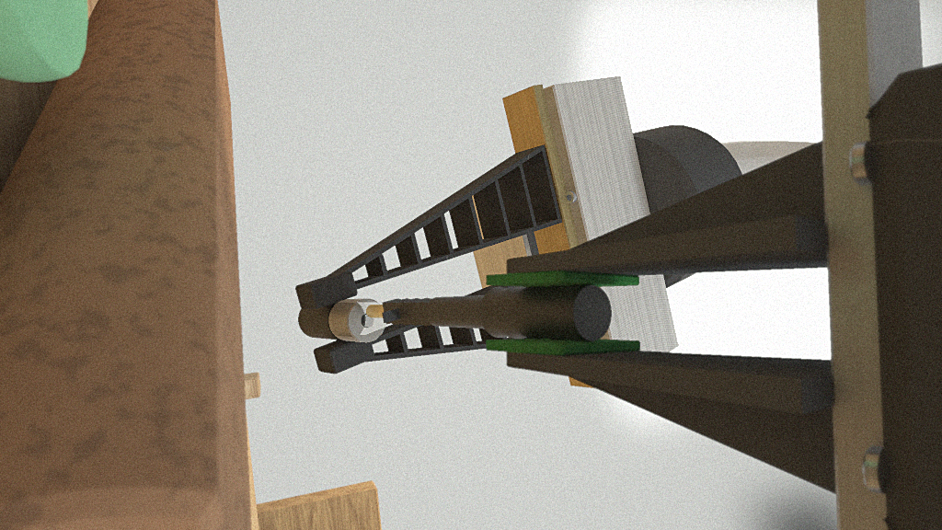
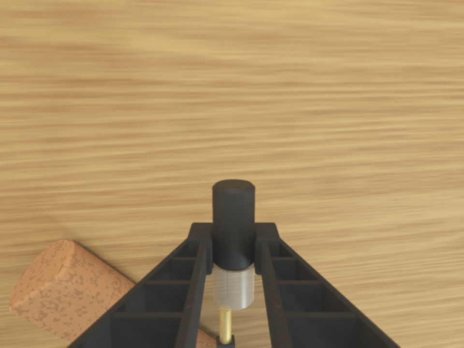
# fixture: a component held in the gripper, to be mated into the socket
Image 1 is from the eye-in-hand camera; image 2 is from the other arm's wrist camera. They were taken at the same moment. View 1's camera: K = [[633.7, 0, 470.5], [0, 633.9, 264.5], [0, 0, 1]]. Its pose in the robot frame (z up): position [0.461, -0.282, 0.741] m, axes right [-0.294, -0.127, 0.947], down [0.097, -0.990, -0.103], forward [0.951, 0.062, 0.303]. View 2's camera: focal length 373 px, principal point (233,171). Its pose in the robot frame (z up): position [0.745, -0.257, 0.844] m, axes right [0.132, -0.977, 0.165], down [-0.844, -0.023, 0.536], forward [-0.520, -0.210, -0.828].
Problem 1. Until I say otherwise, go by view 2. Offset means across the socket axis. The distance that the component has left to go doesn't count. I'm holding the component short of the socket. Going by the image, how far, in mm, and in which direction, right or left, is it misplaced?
2.7 mm, left

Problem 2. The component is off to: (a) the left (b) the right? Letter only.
a

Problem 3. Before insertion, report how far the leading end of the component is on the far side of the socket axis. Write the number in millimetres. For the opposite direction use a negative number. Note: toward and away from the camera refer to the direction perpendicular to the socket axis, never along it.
-0.5
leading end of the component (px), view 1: (371,311)
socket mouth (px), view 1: (367,320)
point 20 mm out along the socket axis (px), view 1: (402,321)
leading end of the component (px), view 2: (225,308)
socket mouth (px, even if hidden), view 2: (233,298)
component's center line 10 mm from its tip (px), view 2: (225,335)
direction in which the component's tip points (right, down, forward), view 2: [0.00, -0.97, -0.23]
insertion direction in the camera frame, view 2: [0.00, -0.97, -0.23]
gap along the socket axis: 3.1 mm
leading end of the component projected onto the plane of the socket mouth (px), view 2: (225,299)
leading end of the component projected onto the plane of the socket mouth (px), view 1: (366,311)
